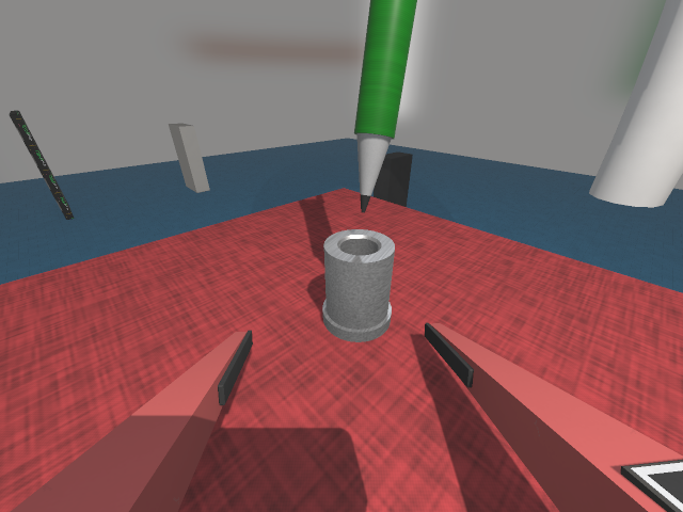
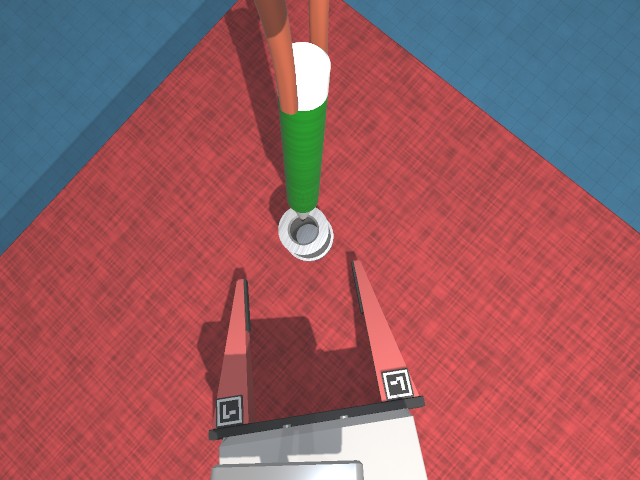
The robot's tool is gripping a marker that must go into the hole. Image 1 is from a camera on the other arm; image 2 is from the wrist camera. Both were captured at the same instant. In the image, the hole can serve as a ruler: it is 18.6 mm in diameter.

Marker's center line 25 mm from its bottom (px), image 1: (371, 155)
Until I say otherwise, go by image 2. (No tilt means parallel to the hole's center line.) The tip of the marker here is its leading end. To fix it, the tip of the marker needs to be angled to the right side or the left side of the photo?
It needs to be angled to the right side.
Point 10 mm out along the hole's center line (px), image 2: (301, 227)
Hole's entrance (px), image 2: (303, 229)
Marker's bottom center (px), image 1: (363, 212)
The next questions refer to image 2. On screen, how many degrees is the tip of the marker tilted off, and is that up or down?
12°, down
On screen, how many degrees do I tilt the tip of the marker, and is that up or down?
12°, up
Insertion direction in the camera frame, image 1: [-0.01, 0.86, 0.51]
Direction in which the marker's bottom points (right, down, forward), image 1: [-0.13, 0.94, 0.32]
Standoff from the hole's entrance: 14.7 mm
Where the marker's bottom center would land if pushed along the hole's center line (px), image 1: (361, 240)
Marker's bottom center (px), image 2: (302, 220)
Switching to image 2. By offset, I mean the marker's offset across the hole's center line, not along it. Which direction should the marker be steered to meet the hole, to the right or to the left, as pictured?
It should be steered to the left.
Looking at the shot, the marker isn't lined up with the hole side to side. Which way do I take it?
Left
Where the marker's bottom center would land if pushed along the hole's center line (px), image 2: (305, 223)
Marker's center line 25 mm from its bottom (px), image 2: (302, 204)
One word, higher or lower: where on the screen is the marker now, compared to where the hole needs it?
higher
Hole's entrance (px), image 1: (359, 244)
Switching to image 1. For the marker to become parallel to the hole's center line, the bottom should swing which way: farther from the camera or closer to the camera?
Farther
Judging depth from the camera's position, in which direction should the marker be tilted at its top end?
Toward the camera's position
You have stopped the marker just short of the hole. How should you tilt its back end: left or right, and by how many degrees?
Left, 6°
